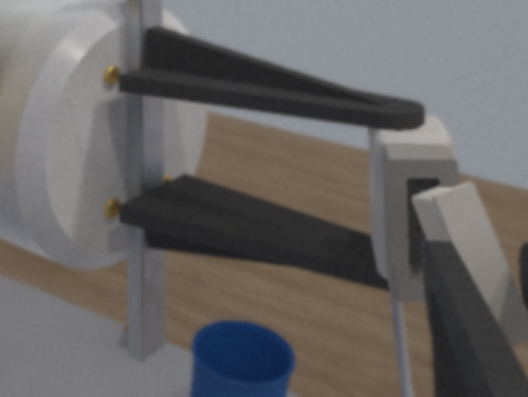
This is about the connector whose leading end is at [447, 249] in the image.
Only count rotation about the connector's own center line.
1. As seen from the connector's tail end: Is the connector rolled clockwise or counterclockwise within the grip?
counterclockwise

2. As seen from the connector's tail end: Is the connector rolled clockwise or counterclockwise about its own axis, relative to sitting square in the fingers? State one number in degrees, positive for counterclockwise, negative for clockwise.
19

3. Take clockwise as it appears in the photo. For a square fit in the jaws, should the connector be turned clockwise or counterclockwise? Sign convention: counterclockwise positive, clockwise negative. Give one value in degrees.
-19

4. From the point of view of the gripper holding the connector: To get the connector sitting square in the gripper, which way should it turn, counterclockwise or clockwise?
clockwise
